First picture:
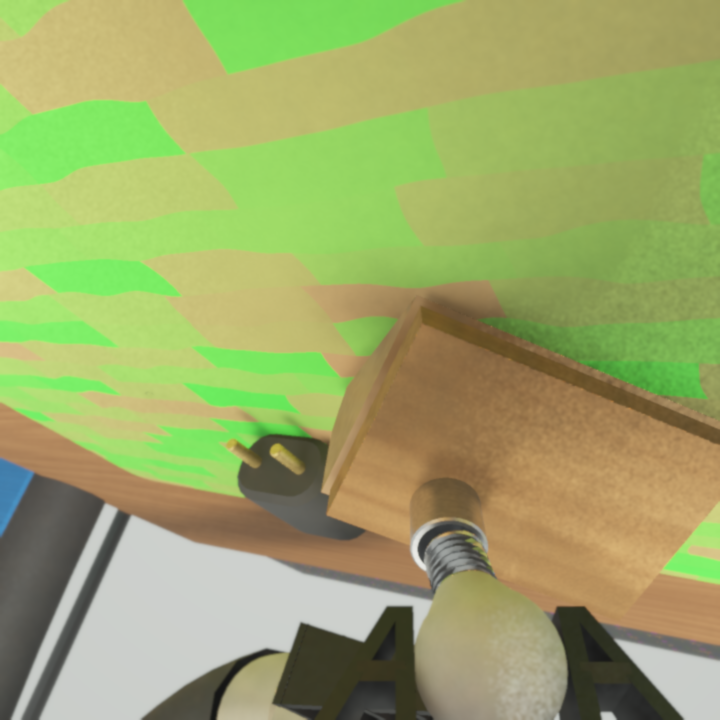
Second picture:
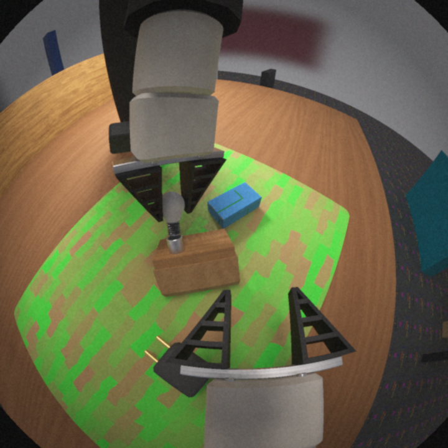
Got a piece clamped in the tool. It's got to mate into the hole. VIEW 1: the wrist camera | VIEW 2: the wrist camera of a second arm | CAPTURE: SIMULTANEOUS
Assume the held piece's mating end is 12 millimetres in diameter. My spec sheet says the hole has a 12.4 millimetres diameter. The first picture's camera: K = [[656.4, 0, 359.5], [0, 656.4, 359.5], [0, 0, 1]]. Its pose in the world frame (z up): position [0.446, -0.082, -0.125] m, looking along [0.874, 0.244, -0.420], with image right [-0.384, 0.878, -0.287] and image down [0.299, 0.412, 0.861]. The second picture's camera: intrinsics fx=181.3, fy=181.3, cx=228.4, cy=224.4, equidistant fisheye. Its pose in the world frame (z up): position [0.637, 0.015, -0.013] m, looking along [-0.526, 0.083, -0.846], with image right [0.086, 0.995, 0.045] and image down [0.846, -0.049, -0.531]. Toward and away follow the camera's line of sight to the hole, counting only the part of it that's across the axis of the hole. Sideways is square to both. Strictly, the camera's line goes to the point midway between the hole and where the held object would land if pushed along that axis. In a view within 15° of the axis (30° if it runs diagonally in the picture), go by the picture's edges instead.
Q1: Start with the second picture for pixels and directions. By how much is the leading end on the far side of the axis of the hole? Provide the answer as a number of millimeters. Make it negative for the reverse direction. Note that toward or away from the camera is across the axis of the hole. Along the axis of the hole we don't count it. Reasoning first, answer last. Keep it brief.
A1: The second picture: leading end at (174, 234), hole at (174, 237)
The first picture: leading end at (454, 554), hole at (449, 549)
Let g be the gap along the axis, d the offset away from the second picture's camera, and s the offset to the right in the second picture
s ≈ 0.5 mm
In the second picture it looks 2.3 mm out along the axis: 0.94 g + 0.34 d = 2.3
In the first picture it looks 0.9 mm out along the axis: 0.67 g - 0.69 d + 0.27 s = 0.9
Solving: g = 2.1 mm, d = 0.9 mm
Answer: +0.9
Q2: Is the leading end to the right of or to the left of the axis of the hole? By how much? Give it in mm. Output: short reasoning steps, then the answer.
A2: Leading end at (174, 234), hole at (174, 237)
Gap along the axis ≈ 2.1 mm
Pushed straight in, it lands at (174, 236)
Its miss has a component of 0.6 px right
Scale that way ≈ 1.12 px/mm
Offset = 0.6 / 1.12 = 0.5 mm
Answer: 0.5 mm right
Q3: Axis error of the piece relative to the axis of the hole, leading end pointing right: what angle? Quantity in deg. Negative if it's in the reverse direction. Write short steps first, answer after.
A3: Leading end at (174, 234)
30 mm back along its center line: (171, 200)
If it were straight, that would be at (167, 201)
The difference has a component of 3.7 px right
At about 1.17 px/mm, that's 3.7 / 1.17 = 3.2 mm
Its tail end leans asin(3.2 / 30) = 6° that way, so its leading end points left
Answer: -6
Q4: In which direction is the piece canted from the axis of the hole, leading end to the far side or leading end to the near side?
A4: Near side
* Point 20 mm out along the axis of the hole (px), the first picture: (457, 632)
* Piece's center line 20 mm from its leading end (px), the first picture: (479, 633)
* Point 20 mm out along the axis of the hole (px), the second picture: (169, 215)
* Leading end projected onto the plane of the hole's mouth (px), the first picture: (453, 546)
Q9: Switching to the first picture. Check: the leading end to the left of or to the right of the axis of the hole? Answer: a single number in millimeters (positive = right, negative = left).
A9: +0.9
